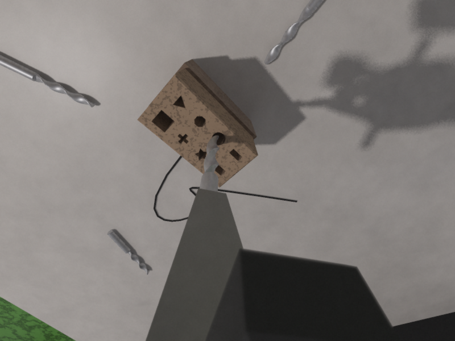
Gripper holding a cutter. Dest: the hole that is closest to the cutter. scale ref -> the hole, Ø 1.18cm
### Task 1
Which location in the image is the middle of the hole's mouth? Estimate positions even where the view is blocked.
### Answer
[218, 138]
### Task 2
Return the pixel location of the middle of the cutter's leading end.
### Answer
[214, 139]
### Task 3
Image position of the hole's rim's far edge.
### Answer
[218, 145]
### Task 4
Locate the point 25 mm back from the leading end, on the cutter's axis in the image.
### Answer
[212, 151]
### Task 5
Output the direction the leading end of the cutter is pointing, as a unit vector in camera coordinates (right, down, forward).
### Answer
[-0.01, -0.49, 0.87]
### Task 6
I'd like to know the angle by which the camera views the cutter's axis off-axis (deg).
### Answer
21.7°
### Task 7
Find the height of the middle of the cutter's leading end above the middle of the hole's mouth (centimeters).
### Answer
0.0 cm
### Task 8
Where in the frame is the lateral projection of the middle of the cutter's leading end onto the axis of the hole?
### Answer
[218, 139]
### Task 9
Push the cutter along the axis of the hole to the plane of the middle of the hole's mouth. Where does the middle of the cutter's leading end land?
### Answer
[214, 139]
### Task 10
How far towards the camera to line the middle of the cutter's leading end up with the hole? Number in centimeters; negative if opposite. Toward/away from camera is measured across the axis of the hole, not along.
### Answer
+0.1
